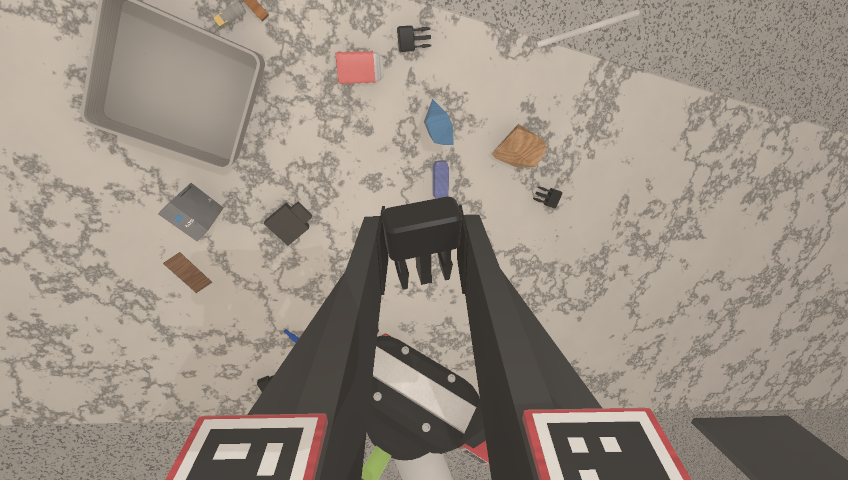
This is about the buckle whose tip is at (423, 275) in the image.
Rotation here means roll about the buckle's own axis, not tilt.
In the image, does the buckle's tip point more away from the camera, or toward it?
away
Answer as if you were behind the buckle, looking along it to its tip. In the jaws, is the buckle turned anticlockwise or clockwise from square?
anticlockwise
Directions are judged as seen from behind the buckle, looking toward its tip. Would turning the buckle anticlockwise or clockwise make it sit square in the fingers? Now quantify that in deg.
13 degrees clockwise
